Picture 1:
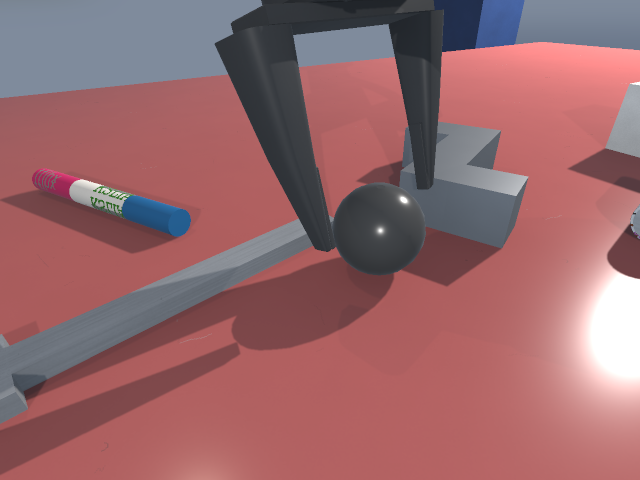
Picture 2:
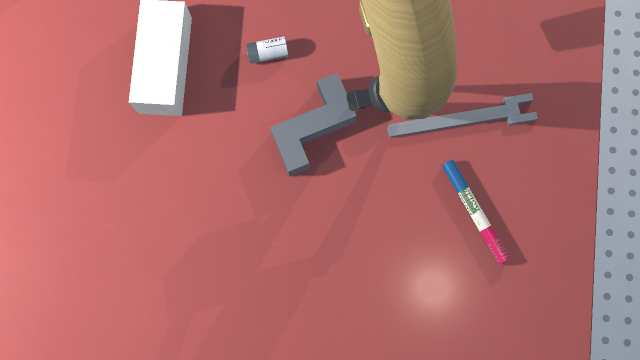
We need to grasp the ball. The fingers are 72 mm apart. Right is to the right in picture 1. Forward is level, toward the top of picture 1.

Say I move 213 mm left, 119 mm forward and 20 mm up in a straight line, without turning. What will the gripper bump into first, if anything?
Nothing
